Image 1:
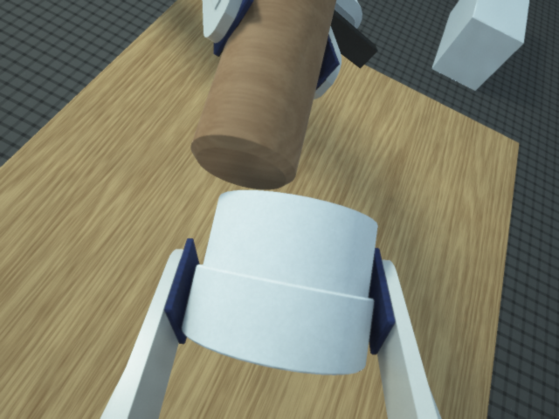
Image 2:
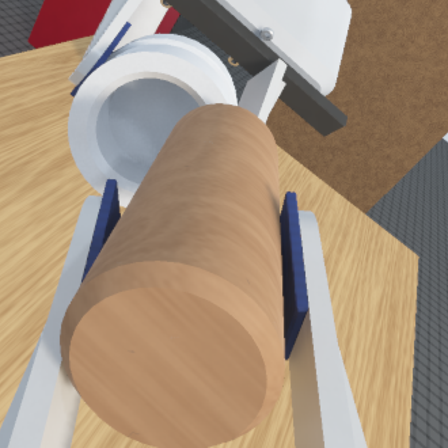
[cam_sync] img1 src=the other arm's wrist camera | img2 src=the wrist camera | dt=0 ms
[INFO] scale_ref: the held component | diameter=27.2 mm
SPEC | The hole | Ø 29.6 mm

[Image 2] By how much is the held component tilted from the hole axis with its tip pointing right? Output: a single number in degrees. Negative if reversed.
4.1
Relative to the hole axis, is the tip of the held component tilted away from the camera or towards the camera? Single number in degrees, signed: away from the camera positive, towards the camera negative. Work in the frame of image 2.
-3.8
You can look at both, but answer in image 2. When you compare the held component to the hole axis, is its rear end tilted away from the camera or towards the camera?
away
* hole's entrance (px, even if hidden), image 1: (296,215)
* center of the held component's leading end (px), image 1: (241,171)
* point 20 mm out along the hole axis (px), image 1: (309,148)
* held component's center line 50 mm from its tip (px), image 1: (284,19)
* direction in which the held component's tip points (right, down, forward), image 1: [-0.22, 0.93, -0.28]
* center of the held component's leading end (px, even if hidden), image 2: (221,154)
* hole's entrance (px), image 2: (150,135)
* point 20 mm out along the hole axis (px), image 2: (137,161)
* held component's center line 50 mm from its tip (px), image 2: (191,272)
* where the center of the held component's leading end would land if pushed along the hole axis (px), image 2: (222,146)
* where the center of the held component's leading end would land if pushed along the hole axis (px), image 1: (236,195)
